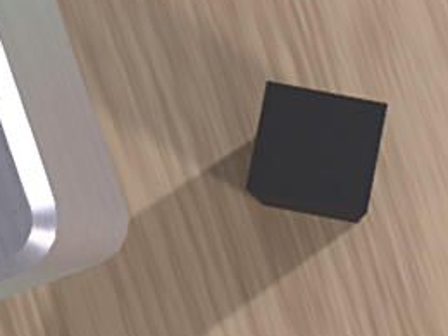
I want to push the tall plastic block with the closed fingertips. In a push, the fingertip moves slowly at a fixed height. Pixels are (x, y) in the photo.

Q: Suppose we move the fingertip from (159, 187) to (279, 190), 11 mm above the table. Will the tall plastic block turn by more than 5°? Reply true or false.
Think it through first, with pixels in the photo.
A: In the photo, it goes mostly right.
The center of mass is at (317, 160). Projected to the push's height, it's at (318, 169).
The push's line passes below the center of mass.
Pushing right, below the center of mass, turns it counterclockwise.
Answer: true
